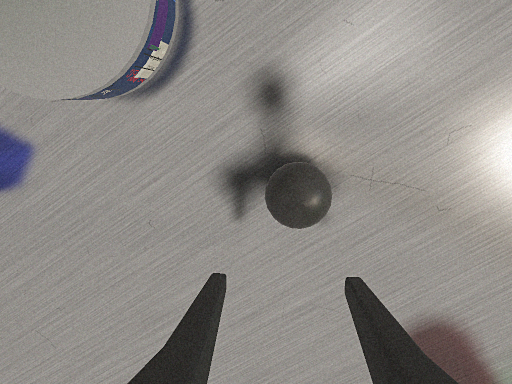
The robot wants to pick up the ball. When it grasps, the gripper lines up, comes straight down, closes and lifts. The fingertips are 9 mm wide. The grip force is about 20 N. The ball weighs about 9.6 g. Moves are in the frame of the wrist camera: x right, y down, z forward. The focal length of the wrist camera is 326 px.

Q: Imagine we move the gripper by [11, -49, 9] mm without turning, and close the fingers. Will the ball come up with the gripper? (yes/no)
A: no

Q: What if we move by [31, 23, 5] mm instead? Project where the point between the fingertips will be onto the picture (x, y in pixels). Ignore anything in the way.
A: [355, 332]
